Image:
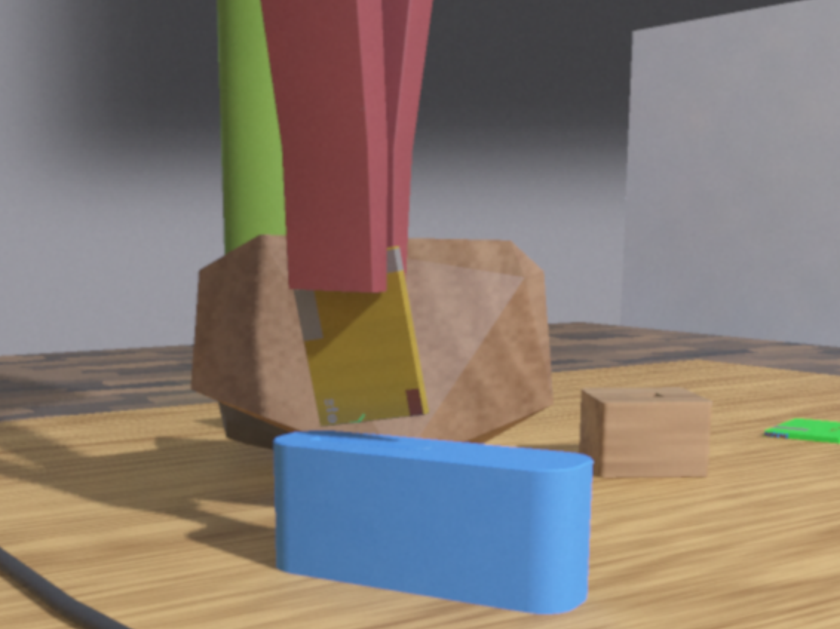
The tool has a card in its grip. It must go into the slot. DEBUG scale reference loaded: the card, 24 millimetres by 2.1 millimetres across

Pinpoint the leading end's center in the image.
(373,420)
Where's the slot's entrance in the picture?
(369,443)
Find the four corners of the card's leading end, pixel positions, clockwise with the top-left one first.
(320,427), (325,424), (429,413), (424,415)
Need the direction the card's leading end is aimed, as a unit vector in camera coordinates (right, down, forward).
[0.19, 0.96, 0.19]
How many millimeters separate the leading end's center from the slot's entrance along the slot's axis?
4 mm
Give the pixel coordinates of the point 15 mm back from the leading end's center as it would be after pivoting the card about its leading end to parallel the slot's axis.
(373,343)
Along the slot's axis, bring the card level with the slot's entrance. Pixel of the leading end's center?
(373,441)
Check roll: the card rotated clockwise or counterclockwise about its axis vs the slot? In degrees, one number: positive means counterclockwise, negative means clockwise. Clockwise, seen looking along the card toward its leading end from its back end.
0
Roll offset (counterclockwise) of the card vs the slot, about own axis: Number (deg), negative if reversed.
0
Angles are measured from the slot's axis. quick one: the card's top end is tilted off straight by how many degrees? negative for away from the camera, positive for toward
-2°
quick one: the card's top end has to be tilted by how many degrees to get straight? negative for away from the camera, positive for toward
+2°
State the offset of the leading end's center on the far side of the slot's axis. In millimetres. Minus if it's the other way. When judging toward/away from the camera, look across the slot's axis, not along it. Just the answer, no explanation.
+2
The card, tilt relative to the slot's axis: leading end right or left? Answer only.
Right
